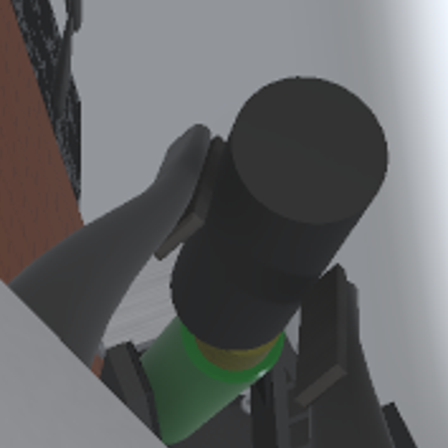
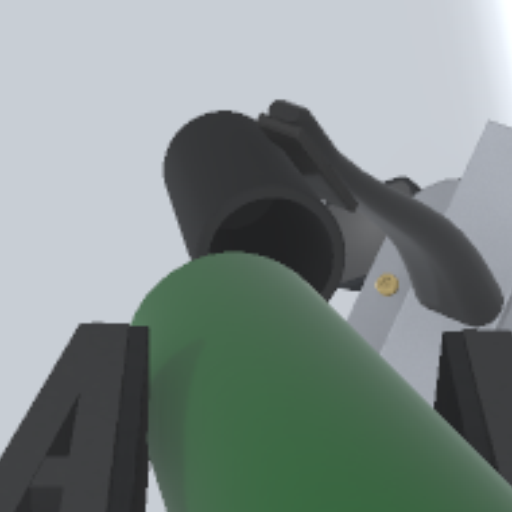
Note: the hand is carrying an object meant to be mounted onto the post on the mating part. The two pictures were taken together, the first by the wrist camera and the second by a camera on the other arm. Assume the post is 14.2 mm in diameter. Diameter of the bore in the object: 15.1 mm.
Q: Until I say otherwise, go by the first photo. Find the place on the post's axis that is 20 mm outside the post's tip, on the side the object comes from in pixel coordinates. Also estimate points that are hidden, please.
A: (287, 276)
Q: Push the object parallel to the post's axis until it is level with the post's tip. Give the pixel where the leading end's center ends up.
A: (185, 340)
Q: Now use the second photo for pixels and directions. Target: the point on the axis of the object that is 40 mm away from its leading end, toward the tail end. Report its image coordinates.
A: (229, 182)
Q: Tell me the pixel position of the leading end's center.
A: (271, 259)
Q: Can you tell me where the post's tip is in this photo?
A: (206, 317)
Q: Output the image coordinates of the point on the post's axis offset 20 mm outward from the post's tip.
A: (178, 272)
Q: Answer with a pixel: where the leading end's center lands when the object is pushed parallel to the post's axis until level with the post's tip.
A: (334, 325)
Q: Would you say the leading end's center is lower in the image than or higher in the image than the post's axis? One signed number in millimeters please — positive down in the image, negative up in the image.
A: 1.4
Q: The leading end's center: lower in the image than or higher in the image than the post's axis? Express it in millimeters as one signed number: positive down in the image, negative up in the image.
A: 1.4
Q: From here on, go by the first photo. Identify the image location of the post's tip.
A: (253, 310)
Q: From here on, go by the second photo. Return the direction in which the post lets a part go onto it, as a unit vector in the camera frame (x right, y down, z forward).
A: [0.18, 0.14, -0.97]
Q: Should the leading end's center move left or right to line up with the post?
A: Left
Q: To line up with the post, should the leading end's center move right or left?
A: Left
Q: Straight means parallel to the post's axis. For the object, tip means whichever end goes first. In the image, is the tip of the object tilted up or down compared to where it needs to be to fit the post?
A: down
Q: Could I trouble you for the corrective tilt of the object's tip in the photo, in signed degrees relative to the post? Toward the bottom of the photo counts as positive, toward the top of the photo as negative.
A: -5°
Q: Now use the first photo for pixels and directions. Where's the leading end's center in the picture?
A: (233, 289)
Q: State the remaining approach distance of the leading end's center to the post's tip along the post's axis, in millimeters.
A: 31.3 mm
